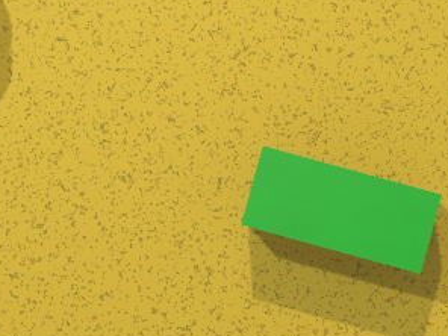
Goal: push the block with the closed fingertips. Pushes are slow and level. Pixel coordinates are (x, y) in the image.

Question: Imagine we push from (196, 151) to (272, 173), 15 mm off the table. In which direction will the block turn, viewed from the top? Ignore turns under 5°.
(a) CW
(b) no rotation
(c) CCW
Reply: b
